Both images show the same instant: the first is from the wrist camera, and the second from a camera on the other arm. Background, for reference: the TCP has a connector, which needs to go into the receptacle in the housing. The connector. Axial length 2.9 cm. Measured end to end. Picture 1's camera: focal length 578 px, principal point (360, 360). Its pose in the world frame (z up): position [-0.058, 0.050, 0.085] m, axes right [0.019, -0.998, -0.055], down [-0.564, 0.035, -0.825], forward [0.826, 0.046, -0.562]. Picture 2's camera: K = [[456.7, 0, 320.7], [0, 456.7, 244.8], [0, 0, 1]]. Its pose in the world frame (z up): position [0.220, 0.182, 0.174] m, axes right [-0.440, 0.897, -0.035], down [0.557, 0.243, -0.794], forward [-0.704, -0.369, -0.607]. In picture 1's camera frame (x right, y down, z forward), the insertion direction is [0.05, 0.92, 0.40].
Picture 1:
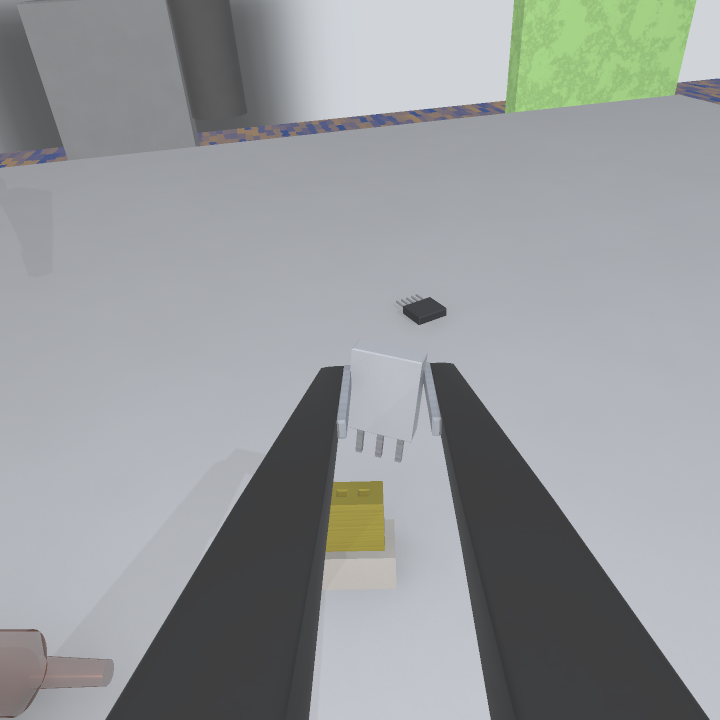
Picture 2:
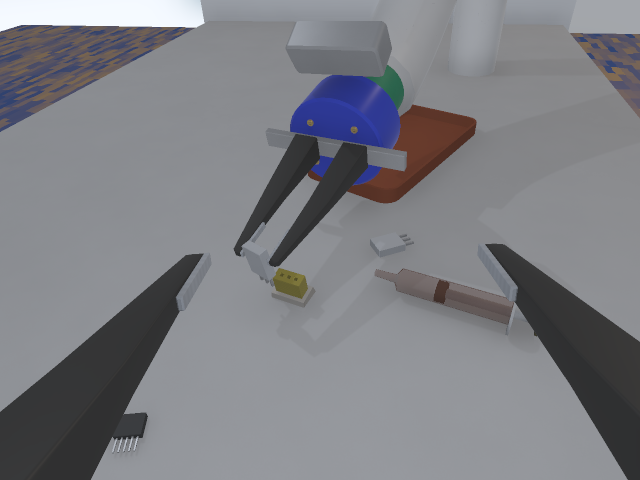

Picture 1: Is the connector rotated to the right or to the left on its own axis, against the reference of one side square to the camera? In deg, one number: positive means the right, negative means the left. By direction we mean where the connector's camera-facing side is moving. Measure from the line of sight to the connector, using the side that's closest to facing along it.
-12
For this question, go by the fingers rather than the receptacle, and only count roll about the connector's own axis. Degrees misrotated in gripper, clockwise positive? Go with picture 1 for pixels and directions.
+16°
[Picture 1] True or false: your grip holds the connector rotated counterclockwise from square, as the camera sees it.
False
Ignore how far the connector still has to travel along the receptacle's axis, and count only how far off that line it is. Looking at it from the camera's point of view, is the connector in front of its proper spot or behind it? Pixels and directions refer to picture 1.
behind
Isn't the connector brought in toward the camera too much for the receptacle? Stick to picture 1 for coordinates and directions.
No
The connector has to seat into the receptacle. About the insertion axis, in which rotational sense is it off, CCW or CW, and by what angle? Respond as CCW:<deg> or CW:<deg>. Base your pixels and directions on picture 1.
CW:16
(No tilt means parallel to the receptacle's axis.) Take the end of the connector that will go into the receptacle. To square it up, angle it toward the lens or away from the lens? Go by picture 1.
Toward the lens
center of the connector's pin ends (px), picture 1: (378, 455)
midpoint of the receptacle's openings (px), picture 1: (342, 493)
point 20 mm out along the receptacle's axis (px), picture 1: (336, 418)
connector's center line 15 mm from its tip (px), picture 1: (384, 404)
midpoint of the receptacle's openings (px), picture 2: (288, 276)
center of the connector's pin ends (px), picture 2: (267, 282)
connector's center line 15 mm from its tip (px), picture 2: (260, 265)
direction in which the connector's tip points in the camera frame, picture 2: [0.20, 0.75, 0.63]
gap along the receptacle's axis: 3.2 mm
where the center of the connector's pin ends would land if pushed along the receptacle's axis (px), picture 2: (268, 285)
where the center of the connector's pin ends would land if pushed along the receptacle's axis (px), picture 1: (378, 466)
